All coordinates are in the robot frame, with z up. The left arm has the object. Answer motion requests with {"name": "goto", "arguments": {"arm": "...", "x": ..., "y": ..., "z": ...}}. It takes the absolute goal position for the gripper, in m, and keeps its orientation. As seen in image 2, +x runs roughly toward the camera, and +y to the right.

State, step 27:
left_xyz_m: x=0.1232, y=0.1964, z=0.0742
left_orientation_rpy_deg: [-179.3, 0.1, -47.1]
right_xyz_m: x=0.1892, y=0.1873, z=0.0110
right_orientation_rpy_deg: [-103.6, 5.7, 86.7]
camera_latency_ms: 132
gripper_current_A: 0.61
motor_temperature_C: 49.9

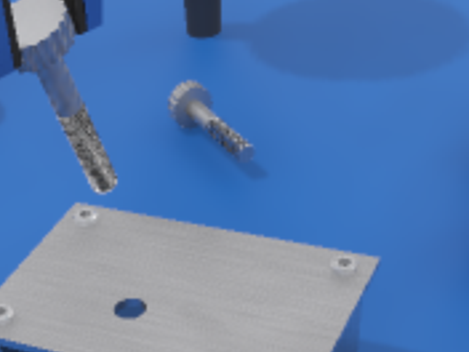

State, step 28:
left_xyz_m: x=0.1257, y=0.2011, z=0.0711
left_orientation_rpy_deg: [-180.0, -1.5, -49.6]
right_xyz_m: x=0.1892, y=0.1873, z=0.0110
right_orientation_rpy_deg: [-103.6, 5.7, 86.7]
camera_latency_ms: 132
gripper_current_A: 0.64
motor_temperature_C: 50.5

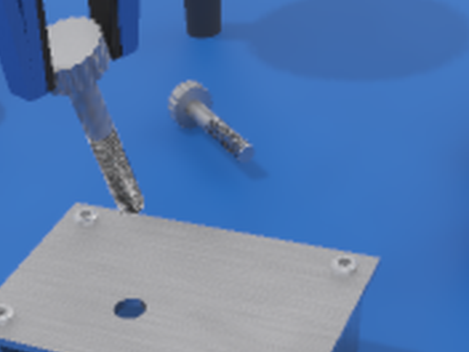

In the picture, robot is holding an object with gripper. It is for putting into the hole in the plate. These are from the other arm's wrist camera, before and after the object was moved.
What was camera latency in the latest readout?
132 ms

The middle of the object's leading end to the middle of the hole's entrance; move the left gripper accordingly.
{"name": "goto", "arguments": {"arm": "left", "x": 0.1278, "y": 0.1985, "z": 0.0504}}

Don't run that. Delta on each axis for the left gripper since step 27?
x=0.0025, y=0.0047, z=-0.0031
